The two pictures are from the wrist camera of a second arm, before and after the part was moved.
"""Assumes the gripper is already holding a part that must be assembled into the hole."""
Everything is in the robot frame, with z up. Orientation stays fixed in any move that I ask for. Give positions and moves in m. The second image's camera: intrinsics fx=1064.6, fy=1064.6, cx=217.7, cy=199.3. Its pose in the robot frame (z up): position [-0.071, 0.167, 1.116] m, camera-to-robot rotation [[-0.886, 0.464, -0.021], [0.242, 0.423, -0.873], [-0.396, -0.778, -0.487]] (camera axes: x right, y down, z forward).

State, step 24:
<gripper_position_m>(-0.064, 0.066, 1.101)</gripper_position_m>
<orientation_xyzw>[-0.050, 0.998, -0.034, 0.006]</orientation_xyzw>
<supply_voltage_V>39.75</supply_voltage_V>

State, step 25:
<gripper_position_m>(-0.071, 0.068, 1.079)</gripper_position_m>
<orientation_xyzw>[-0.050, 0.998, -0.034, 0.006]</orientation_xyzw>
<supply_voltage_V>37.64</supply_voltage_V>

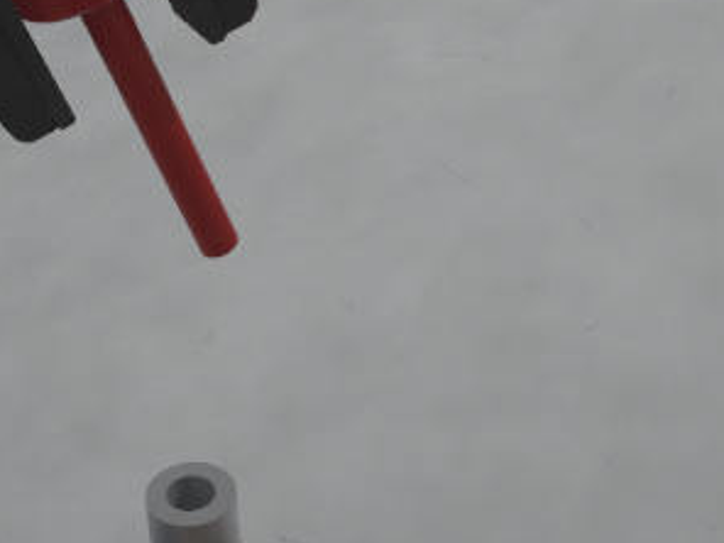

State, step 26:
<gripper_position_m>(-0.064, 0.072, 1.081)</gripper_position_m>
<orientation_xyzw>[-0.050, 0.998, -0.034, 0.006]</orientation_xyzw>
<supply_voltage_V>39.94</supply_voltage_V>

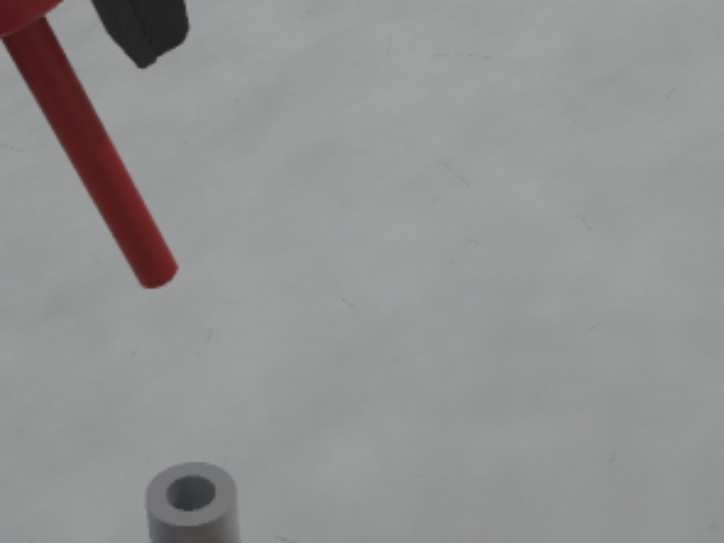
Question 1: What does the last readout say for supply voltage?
39.94 V

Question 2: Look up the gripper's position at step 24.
(-0.064, 0.066, 1.101)

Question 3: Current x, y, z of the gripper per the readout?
(-0.064, 0.072, 1.081)

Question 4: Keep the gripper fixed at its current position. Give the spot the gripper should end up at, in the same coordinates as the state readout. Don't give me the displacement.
(-0.064, 0.072, 1.081)

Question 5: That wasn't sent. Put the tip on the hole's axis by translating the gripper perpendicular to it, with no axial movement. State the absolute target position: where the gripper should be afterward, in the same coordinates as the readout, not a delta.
(-0.064, 0.075, 1.081)
